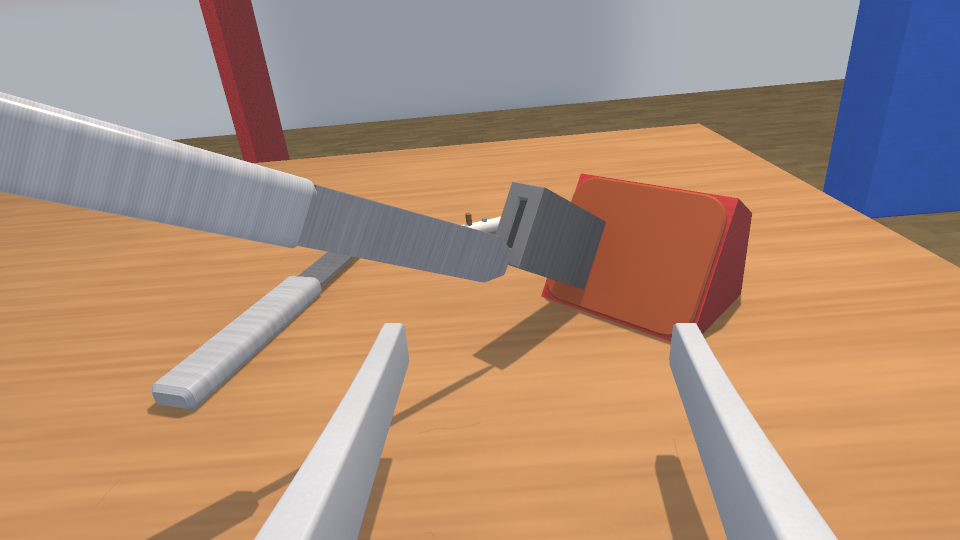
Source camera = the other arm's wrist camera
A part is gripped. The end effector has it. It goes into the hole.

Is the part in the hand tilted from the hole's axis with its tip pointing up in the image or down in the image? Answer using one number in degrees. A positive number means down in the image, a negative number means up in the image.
-4

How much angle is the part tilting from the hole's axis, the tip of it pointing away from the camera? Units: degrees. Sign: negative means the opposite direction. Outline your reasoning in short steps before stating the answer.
Tip at [507, 263]
50 mm back along its center line: [383, 233]
If it were straight, that would be at [402, 228]
The difference has a component of 18.1 px away from the camera
At about 2.34 px/mm, that's 18.1 / 2.34 = 7.7 mm
Its tail end leans asin(7.7 / 50) = 9° that way, so its tip points towards the camera
Final answer: -9

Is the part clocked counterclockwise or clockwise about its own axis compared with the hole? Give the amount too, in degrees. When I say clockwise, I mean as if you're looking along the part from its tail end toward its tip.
6° clockwise
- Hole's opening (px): [514, 223]
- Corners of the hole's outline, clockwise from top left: [519, 198], [525, 200], [510, 248], [504, 246]
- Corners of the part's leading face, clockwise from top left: [511, 251], [512, 252], [504, 275], [502, 274]
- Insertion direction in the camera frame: [0.62, 0.18, 0.77]
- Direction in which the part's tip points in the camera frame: [0.74, 0.16, 0.65]
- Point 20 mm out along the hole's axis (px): [479, 208]
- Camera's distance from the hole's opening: 19.3 cm

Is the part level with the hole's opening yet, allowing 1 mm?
Yes
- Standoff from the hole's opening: 0.6 mm
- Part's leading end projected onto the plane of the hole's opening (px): [508, 263]
